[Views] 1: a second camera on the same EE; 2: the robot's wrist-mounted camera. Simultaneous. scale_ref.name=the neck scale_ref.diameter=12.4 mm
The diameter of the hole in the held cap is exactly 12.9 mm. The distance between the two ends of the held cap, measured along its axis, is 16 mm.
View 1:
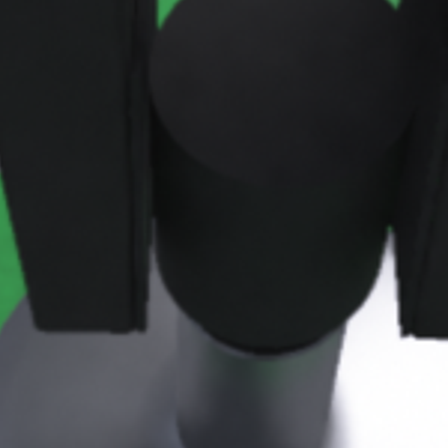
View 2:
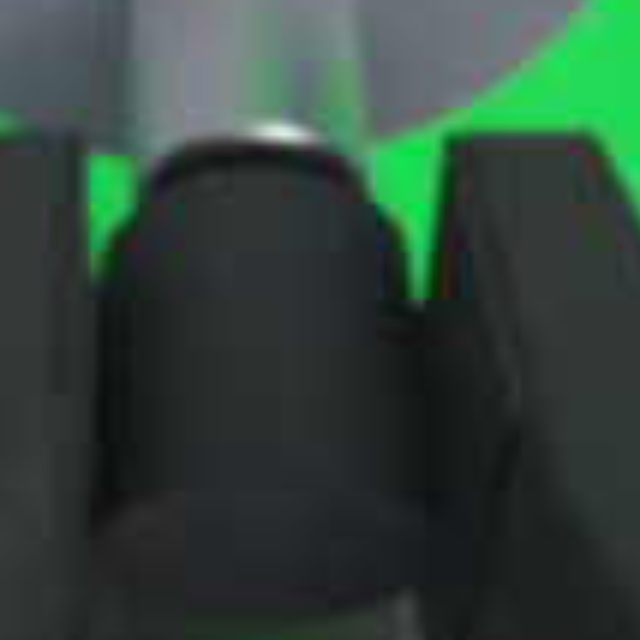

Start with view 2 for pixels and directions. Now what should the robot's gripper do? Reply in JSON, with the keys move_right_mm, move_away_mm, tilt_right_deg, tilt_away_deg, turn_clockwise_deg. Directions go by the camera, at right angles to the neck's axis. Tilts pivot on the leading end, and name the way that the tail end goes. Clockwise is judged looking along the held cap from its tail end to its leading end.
{"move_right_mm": 0.0, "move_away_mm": 0.1, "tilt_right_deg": 1, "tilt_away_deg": 0, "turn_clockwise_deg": 0}
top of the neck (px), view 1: [266, 279]
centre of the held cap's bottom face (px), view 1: [268, 247]
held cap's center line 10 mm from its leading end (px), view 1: [278, 142]
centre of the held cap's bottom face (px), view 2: [254, 264]
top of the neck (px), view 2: [251, 211]
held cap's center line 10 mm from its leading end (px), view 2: [261, 442]
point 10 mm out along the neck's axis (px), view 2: [261, 380]
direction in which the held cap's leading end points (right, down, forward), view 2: [-0.01, -0.82, 0.57]
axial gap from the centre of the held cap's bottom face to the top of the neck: 3.4 mm
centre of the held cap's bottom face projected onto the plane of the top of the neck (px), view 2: [251, 210]
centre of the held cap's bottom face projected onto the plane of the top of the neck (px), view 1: [265, 278]
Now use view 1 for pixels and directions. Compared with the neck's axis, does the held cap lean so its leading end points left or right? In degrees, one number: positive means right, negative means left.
1
